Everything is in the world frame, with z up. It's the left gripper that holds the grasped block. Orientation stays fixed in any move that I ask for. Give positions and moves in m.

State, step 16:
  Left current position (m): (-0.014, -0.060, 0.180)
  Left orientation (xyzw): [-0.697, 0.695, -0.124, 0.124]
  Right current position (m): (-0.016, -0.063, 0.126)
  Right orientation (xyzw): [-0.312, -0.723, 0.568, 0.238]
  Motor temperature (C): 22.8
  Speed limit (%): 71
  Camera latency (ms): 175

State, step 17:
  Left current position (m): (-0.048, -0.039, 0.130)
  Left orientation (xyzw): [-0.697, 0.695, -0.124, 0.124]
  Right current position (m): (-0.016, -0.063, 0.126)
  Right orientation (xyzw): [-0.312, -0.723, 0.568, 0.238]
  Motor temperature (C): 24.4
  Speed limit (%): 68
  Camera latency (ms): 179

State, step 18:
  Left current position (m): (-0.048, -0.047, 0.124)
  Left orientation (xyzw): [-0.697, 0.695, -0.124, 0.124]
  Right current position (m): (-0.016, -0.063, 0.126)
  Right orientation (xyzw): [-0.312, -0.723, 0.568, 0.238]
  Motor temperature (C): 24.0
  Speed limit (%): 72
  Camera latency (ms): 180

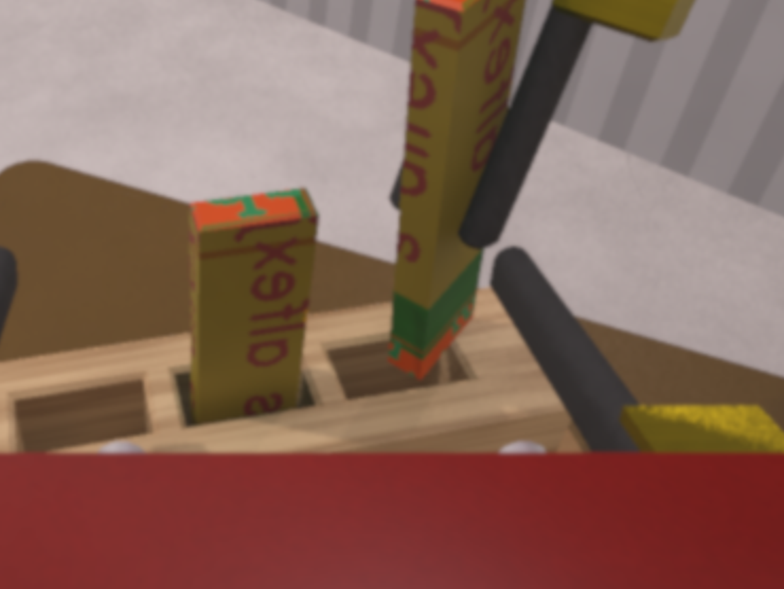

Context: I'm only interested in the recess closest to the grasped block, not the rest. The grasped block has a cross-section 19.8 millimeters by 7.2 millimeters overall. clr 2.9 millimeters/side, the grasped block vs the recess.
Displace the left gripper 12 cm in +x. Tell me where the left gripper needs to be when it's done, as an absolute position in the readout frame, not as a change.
(0.072, -0.047, 0.124)
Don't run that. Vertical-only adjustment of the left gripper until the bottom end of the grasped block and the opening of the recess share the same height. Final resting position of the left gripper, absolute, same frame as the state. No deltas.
(-0.048, -0.047, 0.122)
